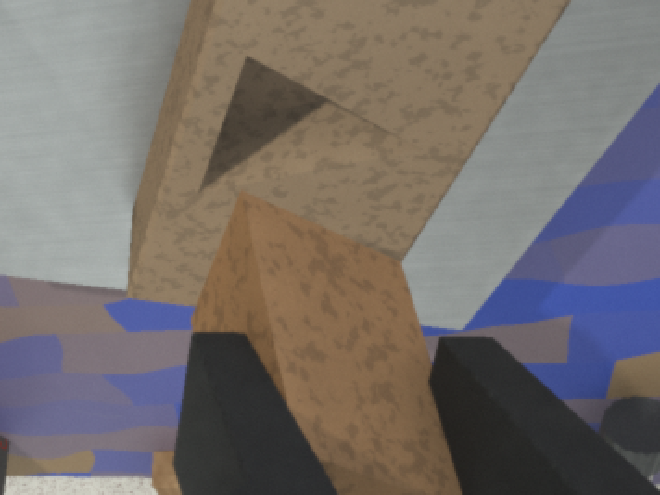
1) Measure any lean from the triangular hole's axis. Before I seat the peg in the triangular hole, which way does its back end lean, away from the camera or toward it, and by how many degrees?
Toward the camera, by 3 degrees.
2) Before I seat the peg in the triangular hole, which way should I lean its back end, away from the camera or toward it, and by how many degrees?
Away from the camera, by 3 degrees.
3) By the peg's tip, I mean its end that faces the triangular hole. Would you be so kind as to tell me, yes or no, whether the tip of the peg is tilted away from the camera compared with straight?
Yes
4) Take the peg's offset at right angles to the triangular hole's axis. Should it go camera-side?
Yes.
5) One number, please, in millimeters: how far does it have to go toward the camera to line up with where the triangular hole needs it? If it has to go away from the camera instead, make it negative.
+4.9 mm
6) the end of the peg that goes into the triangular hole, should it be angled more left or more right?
right
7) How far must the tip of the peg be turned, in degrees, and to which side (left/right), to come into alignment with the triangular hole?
10 degrees, right
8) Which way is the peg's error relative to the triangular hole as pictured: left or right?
Left
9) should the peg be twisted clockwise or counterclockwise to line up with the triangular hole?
counterclockwise
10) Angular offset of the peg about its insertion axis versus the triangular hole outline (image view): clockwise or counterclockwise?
clockwise
